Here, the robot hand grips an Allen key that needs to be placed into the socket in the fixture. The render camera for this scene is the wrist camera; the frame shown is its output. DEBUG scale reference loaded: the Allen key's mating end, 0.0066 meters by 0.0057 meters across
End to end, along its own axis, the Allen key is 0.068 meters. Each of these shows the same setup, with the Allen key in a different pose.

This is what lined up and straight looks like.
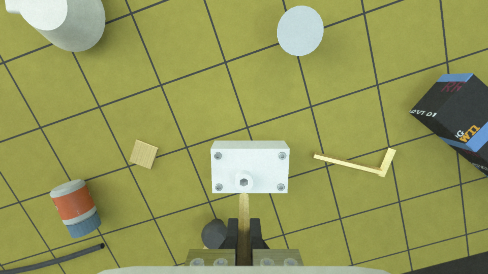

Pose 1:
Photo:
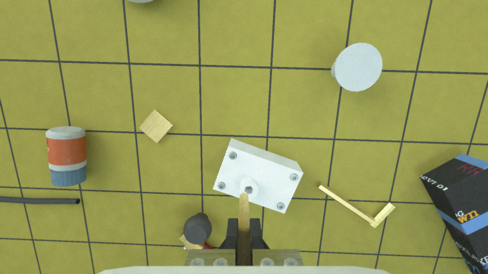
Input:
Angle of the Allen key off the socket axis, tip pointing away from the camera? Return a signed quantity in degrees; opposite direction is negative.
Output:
0
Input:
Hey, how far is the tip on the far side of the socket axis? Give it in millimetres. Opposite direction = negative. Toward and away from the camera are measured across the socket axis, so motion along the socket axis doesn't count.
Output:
-4.1
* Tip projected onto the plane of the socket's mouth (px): (244, 185)

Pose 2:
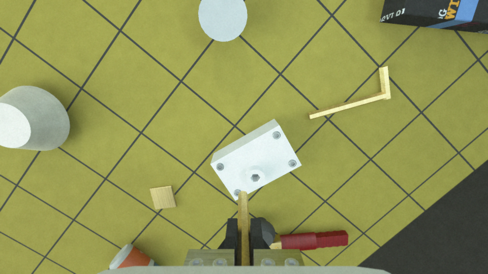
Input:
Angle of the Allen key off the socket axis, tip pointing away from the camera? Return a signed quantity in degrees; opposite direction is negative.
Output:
0
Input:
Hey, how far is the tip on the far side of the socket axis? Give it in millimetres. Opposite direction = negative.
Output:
0.7
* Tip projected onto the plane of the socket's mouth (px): (242, 180)

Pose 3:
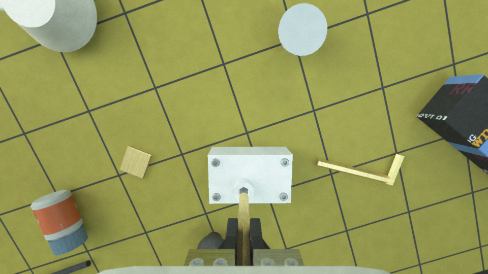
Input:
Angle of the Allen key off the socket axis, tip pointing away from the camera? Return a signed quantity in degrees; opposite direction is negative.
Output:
-3
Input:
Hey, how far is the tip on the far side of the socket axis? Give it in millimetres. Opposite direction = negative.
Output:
-0.1
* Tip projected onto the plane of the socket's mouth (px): (243, 191)

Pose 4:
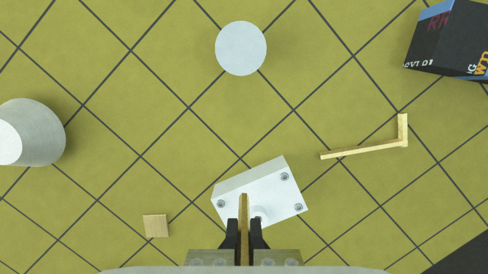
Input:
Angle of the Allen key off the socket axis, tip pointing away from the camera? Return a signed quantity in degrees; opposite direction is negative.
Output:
0
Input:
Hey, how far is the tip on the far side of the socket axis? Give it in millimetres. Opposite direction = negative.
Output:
-19.9
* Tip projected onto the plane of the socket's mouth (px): (244, 195)

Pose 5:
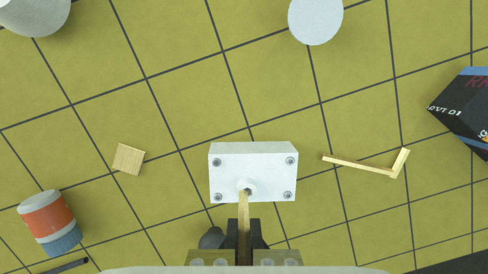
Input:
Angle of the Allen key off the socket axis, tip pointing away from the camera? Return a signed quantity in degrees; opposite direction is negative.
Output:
0
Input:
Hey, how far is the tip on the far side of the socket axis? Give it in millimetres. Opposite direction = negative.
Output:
0.1
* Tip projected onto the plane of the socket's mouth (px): (243, 193)

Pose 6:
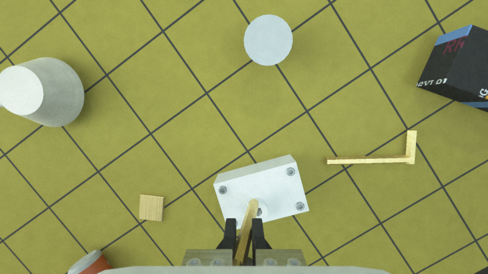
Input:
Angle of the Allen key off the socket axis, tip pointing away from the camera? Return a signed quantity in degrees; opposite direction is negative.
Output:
2
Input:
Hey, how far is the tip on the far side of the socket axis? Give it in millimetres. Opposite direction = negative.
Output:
-8.0
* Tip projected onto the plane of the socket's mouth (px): (254, 201)
